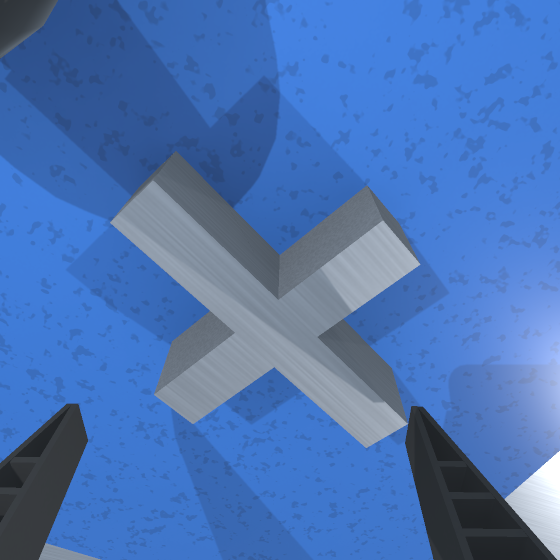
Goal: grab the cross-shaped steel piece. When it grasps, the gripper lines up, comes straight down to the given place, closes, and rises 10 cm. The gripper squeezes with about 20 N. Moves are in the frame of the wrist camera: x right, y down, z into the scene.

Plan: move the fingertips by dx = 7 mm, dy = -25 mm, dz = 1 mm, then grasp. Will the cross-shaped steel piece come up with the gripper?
Yes.

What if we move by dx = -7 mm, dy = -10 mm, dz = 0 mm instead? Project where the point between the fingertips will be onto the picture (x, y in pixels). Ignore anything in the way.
[215, 382]

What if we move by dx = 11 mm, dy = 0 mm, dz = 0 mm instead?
[288, 423]
